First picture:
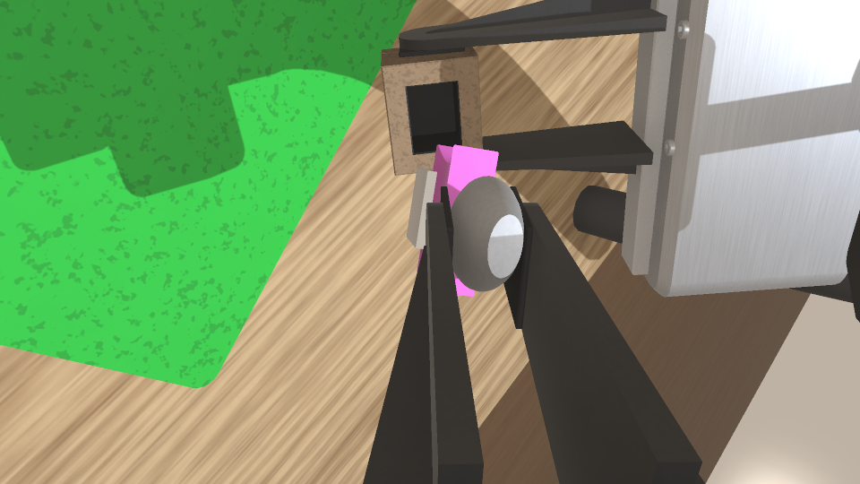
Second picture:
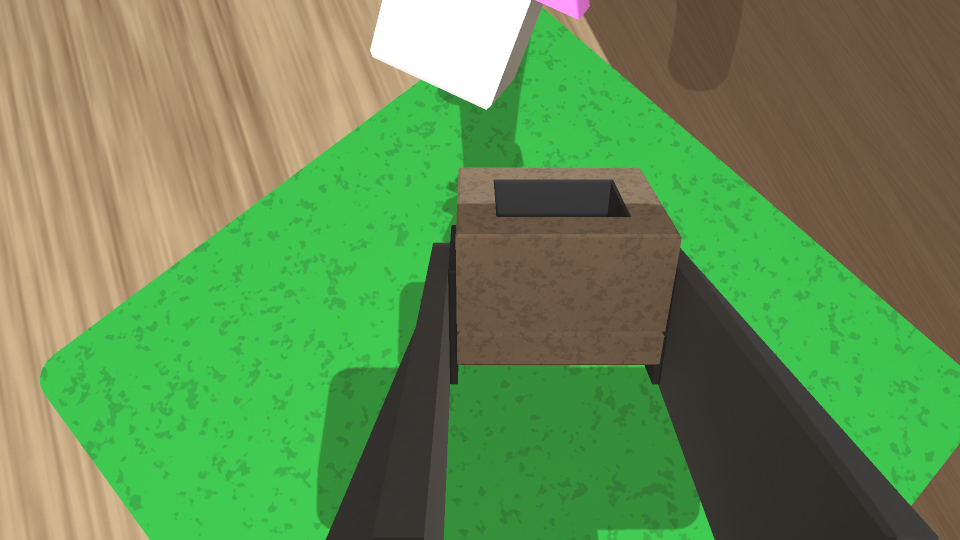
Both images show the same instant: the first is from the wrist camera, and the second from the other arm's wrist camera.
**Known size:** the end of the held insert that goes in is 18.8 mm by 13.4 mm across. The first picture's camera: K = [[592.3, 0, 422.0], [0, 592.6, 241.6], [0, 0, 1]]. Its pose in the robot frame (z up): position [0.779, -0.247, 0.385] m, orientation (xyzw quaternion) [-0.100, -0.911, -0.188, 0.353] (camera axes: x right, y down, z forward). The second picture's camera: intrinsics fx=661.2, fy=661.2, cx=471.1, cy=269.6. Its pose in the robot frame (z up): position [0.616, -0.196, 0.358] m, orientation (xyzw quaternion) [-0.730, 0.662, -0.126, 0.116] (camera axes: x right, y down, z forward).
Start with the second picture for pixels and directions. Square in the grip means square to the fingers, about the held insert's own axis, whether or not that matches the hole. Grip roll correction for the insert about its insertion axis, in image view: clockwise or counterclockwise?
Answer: counterclockwise
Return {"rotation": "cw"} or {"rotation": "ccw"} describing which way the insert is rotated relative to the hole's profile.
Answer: {"rotation": "cw"}
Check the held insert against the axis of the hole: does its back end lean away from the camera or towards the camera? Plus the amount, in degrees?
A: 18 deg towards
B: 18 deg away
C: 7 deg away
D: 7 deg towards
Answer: D
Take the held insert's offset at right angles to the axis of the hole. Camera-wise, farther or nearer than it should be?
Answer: Farther
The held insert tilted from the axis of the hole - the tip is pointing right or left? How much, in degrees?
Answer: left, 19 deg
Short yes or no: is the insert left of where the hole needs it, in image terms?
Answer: Yes
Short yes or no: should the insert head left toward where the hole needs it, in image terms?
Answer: No
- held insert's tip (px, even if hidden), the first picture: (435, 205)
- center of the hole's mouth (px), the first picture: (434, 118)
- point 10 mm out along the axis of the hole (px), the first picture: (437, 130)
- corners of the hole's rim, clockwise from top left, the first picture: (406, 87), (456, 82), (461, 148), (413, 153)
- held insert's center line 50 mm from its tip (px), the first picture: (481, 232)
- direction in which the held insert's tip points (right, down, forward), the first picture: [-0.15, -0.16, 0.97]
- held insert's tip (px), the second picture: (443, 71)
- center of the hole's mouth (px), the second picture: (558, 197)
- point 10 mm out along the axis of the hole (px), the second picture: (562, 136)
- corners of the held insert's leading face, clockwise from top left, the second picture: (372, 57), (405, 36), (508, 84), (486, 109)
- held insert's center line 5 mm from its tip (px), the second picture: (453, 39)
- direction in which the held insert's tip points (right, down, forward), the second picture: [-0.32, 0.74, 0.59]
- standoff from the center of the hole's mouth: 19 mm
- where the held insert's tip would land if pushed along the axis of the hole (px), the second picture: (446, 190)
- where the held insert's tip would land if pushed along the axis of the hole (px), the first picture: (430, 178)
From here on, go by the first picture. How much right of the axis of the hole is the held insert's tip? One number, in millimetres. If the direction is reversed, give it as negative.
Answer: -4
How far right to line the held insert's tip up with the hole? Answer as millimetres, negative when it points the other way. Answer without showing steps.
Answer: 4
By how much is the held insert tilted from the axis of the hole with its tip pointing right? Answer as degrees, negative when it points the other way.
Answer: -10
